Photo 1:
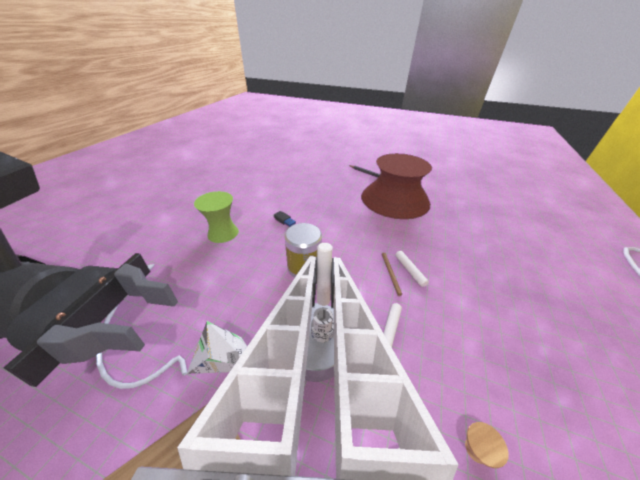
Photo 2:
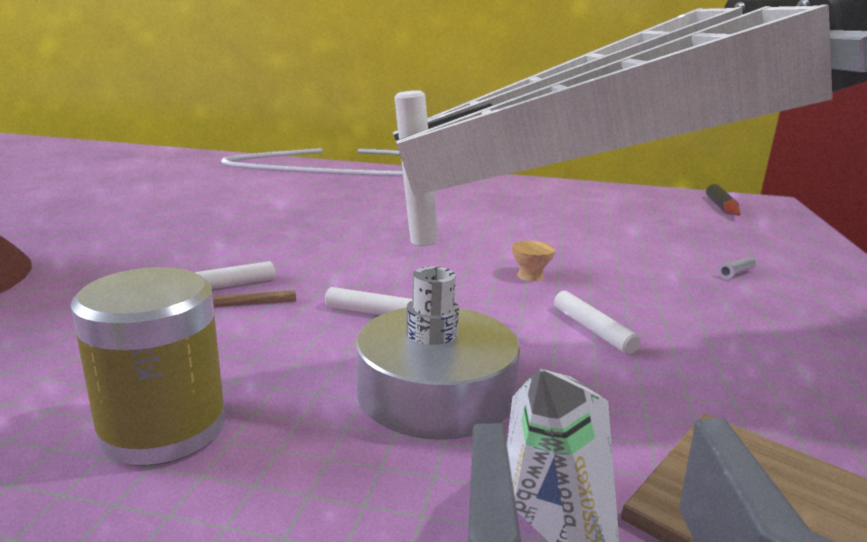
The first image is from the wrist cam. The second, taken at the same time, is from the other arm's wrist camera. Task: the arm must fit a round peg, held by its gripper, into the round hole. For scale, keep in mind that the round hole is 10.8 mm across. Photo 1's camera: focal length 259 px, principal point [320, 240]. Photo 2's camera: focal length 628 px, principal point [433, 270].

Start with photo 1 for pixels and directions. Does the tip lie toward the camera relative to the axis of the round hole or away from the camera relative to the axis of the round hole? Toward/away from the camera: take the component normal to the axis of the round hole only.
away
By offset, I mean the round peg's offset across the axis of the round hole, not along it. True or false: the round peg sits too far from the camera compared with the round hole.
True
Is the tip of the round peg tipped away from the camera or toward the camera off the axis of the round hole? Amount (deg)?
7.4° toward
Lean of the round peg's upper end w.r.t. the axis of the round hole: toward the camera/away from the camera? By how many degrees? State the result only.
7.4° away
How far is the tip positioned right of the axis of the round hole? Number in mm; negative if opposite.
0
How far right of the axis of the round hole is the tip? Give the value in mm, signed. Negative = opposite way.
0
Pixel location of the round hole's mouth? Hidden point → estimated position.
[323, 315]
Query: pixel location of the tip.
[323, 301]
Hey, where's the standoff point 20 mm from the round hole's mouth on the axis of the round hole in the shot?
[324, 300]
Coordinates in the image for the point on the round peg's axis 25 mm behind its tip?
[324, 277]
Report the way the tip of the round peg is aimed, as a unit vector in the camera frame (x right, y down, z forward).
[-0.01, 0.84, 0.55]
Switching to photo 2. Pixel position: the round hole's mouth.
[434, 274]
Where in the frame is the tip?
[424, 242]
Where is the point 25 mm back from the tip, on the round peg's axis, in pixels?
[417, 173]
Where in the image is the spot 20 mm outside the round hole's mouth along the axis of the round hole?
[436, 221]
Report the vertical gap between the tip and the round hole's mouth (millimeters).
12
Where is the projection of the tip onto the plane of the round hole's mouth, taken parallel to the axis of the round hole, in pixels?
[423, 274]
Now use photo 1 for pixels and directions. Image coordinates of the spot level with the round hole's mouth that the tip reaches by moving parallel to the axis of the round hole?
[322, 311]
